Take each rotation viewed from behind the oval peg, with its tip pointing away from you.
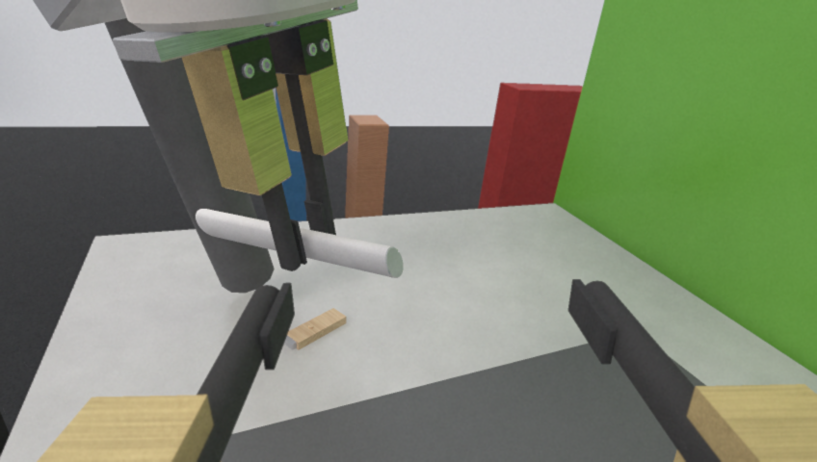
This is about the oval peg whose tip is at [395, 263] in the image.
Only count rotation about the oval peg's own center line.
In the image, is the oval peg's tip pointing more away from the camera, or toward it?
toward
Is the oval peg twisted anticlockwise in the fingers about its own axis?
no
